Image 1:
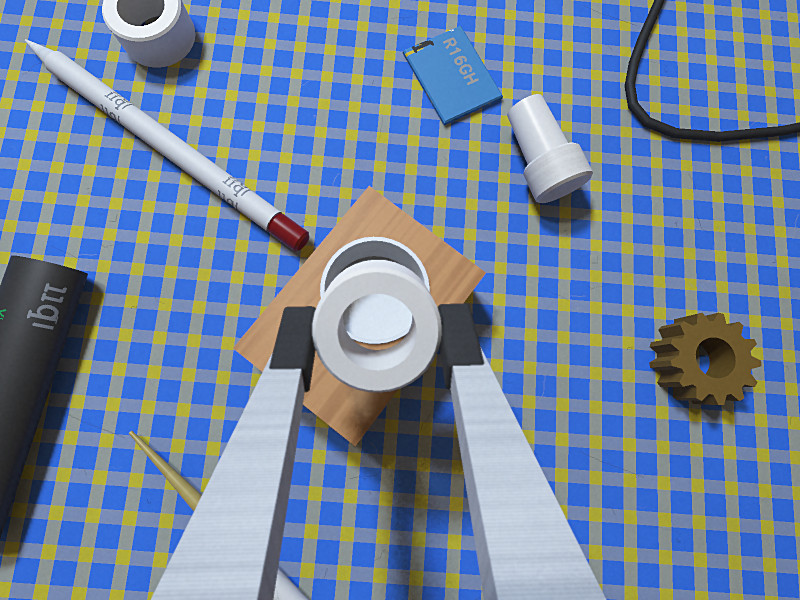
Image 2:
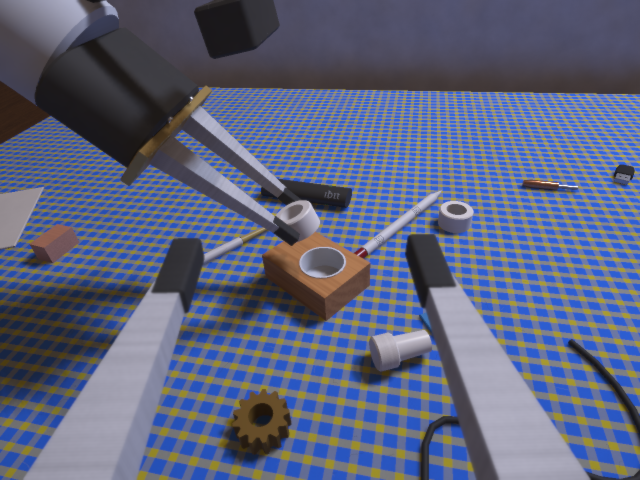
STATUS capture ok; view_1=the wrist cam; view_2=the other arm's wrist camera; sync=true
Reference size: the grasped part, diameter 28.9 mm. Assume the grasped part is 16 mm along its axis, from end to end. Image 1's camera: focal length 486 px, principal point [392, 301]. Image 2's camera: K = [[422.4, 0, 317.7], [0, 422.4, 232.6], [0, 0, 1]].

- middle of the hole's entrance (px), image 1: [375, 289]
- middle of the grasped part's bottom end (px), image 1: [377, 316]
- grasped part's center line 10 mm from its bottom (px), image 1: [377, 326]
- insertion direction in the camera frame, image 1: [-0.04, 0.18, 0.98]
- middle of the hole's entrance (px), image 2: [322, 261]
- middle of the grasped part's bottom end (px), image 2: [301, 229]
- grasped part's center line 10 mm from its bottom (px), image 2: [295, 218]
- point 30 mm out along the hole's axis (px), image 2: [320, 229]
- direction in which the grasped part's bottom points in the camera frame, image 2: [0.42, 0.75, 0.50]
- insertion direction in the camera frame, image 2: [0.06, 0.79, 0.61]
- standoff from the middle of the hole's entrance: 30.3 mm
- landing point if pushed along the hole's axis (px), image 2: [304, 261]
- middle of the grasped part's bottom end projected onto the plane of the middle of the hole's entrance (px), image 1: [376, 331]
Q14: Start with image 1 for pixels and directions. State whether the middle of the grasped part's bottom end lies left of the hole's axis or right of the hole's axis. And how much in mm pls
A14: 0.7 mm right
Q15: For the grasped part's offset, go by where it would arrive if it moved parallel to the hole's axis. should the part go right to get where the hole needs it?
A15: no
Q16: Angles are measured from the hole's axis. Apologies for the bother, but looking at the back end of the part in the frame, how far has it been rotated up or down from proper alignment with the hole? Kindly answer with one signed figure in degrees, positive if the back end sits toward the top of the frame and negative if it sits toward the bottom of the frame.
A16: -21.8°
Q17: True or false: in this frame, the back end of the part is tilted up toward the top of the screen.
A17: False
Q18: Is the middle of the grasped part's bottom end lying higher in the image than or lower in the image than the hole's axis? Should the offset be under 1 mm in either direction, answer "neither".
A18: lower
